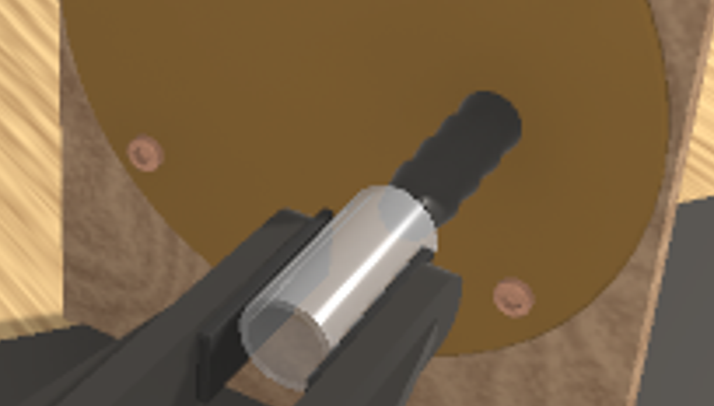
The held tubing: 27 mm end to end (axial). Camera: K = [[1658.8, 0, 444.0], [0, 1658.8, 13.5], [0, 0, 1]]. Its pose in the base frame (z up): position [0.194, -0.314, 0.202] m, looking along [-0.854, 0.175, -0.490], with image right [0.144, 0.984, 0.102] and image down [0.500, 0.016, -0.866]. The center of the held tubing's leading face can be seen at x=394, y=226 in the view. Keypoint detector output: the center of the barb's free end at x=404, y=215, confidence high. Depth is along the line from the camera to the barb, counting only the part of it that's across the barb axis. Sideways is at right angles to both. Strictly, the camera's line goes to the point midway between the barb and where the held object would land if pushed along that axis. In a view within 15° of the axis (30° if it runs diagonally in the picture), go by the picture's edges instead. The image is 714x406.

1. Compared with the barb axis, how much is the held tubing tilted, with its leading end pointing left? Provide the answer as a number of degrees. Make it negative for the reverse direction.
-0.1
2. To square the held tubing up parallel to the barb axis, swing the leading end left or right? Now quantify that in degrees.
Left, 0.1°
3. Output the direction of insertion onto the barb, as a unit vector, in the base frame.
[-0.82, 0.57, 0.00]
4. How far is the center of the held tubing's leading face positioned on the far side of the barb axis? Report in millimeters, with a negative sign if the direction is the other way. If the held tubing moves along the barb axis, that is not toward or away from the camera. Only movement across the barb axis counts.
0.1
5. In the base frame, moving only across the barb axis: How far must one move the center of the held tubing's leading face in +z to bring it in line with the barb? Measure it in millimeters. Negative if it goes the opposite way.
0.1
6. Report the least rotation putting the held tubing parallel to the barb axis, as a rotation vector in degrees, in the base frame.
[0, 0, 0]
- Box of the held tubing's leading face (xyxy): [352, 183, 438, 268]
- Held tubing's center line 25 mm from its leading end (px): x=294, y=335
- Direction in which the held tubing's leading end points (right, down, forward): [0.44, -0.40, 0.80]
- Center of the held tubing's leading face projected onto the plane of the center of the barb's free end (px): x=404, y=216
